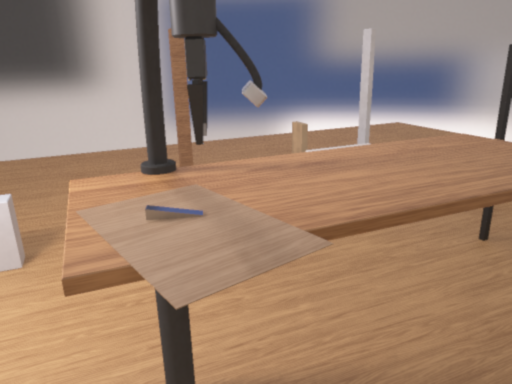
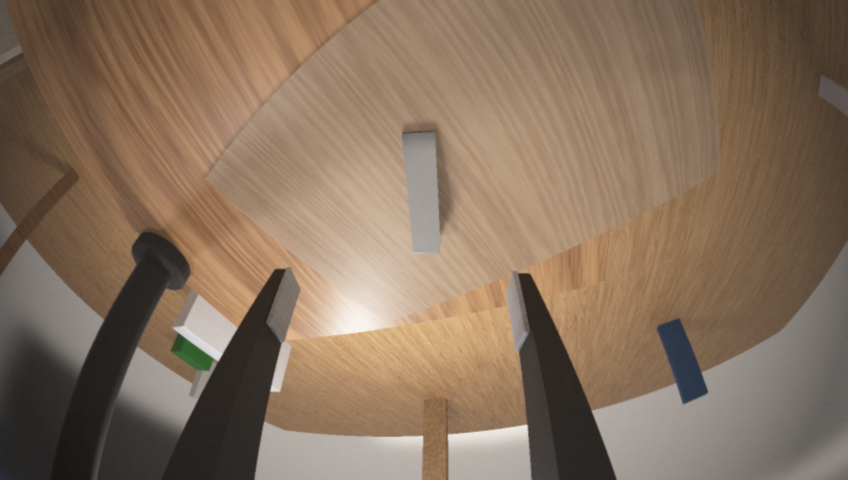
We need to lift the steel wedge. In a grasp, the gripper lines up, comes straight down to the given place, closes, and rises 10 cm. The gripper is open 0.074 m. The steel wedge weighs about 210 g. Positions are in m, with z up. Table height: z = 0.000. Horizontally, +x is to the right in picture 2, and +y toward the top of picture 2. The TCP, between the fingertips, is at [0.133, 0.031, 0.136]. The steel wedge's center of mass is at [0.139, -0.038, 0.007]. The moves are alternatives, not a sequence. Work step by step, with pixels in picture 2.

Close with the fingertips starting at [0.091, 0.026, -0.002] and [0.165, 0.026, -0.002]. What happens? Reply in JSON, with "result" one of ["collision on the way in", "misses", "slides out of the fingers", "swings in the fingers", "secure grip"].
Open fingertips: [357, 129] and [463, 128]
Their height above the table: -0.002 m
Way in: a finger hits the table at [464, 122].
Answer: {"result": "collision on the way in"}

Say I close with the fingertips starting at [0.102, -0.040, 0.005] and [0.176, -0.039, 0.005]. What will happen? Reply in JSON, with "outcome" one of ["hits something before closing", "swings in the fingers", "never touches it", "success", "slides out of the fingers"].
Open fingertips: [378, 209] and [471, 208]
Their height above the table: 0.005 m
Way in: clear.
The fingers overlap it by 0.010 m from their tips.
Width at the pads: 0.022 m
Once gripped, the pads press on it head-on.
Weight: about 210 g
Center of mass: [424, 208], 0.002 m horizontally from the middle of where it's gripped
The pads can hold that.
Answer: {"outcome": "success"}
